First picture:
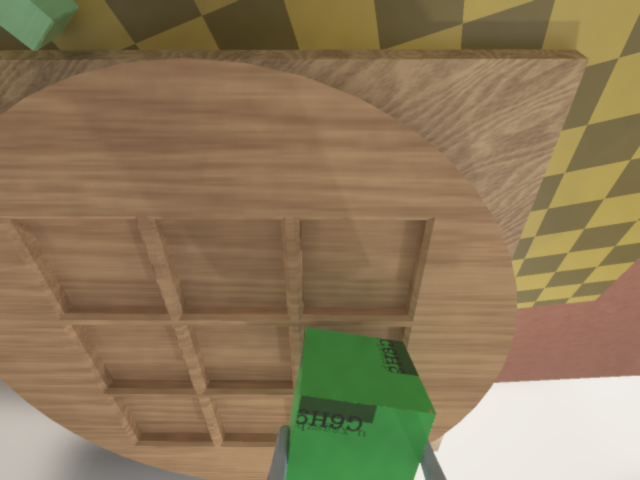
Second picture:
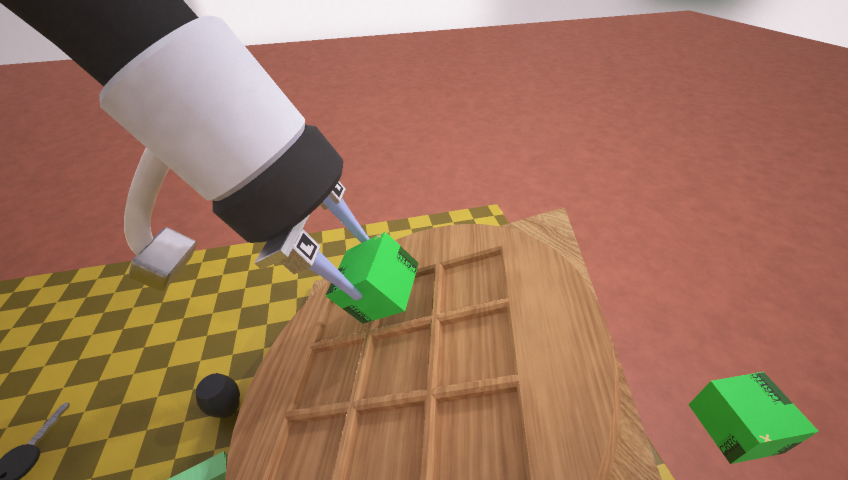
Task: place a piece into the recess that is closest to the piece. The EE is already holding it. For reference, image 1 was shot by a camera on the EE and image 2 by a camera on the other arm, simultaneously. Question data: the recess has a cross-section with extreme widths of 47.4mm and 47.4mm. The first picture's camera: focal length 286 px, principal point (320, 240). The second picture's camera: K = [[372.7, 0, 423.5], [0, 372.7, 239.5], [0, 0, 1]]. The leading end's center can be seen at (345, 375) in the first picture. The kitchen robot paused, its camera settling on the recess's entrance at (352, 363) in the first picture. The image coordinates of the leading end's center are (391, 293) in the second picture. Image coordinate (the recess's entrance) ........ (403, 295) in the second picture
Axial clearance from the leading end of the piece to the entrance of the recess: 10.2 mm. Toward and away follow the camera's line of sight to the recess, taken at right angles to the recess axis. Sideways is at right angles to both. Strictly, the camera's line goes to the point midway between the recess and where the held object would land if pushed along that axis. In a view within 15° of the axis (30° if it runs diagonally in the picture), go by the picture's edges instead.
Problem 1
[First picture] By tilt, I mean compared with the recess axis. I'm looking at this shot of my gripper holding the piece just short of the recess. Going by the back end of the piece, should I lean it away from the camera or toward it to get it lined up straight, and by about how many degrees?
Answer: Away from the camera, 14°

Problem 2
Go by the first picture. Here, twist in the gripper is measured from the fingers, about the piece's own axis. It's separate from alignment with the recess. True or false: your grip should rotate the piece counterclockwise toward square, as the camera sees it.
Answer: True

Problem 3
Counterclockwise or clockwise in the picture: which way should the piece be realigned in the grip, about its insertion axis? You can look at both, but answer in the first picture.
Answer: counterclockwise

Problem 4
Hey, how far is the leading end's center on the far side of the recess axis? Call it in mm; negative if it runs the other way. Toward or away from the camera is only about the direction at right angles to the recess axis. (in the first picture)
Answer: -6

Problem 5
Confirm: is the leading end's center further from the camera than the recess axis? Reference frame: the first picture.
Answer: No

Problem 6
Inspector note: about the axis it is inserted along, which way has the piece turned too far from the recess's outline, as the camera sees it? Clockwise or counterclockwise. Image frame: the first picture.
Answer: clockwise

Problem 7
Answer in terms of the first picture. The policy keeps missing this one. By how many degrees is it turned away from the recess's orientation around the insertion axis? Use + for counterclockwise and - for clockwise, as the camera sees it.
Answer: -9°

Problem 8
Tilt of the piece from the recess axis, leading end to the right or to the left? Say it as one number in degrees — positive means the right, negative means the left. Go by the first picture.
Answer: -2

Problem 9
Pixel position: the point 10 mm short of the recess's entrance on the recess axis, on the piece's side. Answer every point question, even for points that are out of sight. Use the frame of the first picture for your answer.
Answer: (354, 382)

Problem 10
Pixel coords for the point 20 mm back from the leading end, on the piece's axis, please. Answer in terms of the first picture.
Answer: (349, 412)

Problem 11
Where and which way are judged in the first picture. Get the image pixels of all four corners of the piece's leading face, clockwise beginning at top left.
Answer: (305, 327), (403, 341), (381, 419), (291, 407)

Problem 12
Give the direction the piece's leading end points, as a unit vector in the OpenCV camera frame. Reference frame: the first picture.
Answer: [0.00, -0.26, 0.96]

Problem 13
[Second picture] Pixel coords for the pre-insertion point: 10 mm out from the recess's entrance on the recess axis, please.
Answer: (397, 287)

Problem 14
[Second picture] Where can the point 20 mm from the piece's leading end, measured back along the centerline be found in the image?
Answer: (372, 277)

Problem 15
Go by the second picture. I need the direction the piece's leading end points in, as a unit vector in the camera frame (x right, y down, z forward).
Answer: [0.63, 0.62, 0.47]

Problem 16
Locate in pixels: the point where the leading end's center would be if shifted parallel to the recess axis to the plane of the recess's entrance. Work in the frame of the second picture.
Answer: (397, 301)

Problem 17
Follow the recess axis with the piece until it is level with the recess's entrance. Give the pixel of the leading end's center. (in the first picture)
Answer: (343, 356)

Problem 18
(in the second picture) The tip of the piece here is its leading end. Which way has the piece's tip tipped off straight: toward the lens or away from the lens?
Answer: Toward the lens, by 8°.

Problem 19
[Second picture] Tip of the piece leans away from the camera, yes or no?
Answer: No
